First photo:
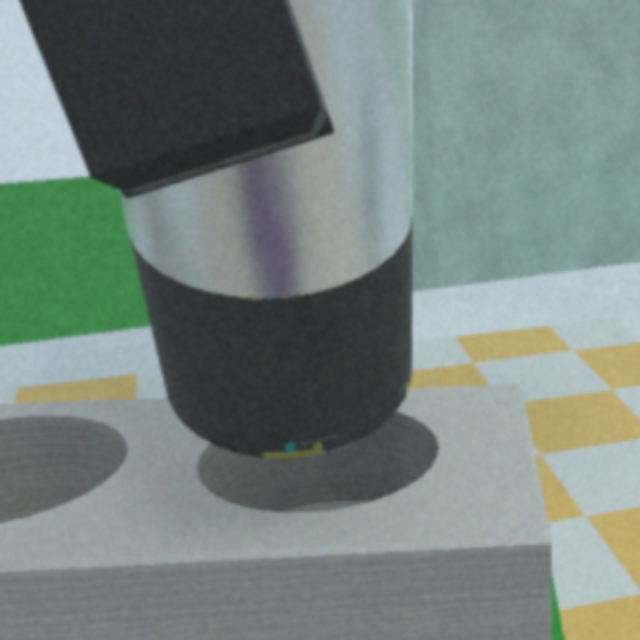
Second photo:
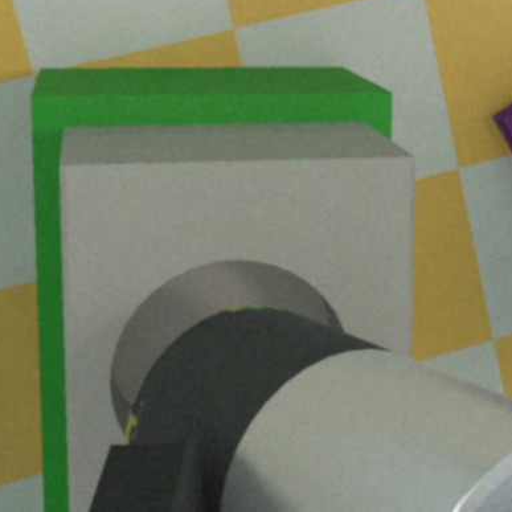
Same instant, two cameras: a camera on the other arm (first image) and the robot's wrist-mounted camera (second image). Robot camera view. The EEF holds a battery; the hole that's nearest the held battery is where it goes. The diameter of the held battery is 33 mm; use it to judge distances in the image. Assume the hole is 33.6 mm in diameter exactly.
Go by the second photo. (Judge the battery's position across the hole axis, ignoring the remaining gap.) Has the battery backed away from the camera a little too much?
Yes
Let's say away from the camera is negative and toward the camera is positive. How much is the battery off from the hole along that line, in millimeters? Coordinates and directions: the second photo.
-2.6 mm
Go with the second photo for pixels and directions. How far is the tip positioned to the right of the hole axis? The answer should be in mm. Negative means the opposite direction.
-0.9
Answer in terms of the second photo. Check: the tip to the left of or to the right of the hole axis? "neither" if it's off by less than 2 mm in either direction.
neither
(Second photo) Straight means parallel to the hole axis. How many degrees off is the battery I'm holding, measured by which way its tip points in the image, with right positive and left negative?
-21°
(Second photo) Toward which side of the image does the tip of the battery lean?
Left
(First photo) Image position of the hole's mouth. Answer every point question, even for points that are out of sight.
x=320, y=452
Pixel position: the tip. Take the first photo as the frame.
x=291, y=371
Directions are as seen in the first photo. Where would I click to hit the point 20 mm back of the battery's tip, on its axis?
x=278, y=253
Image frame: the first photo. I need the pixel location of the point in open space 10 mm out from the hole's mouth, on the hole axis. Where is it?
x=313, y=388
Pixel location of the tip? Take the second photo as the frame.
x=242, y=428
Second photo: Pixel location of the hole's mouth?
x=233, y=376
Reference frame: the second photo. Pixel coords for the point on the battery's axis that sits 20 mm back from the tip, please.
x=321, y=474
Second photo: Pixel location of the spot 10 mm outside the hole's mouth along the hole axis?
x=241, y=401
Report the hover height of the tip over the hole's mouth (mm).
12.6
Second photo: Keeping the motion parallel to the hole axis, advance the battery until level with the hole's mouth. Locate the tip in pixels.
x=232, y=395
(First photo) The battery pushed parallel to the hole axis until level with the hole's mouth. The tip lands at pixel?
x=300, y=453
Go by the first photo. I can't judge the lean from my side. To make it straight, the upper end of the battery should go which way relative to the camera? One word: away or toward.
away
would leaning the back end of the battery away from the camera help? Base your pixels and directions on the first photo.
yes
